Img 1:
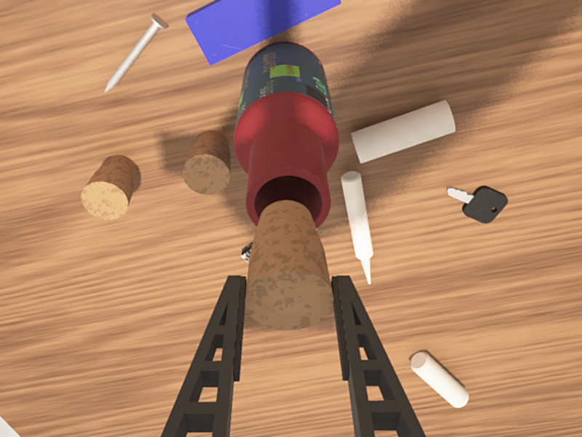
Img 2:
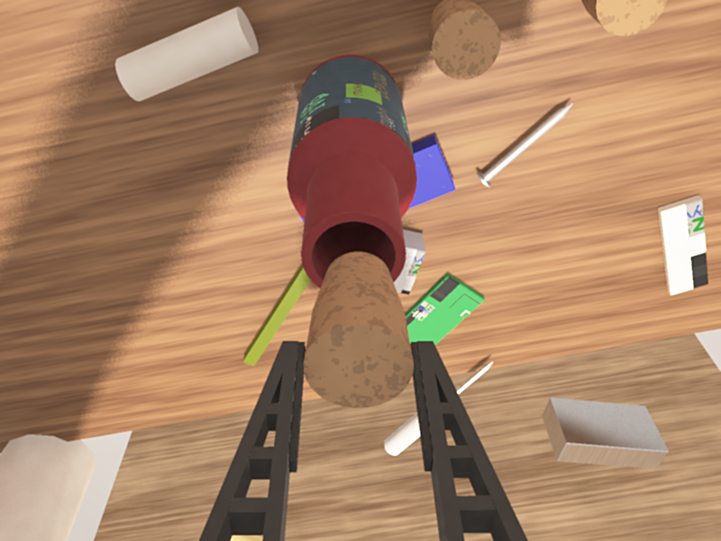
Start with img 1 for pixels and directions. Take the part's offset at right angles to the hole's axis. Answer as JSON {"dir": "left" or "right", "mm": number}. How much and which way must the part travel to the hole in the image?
{"dir": "right", "mm": 1}
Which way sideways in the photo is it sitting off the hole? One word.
left
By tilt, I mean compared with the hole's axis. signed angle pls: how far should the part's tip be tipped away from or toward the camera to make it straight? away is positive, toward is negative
+3°
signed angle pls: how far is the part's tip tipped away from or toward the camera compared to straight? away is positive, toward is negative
-3°
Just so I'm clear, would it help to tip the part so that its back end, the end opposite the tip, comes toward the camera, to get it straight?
Yes
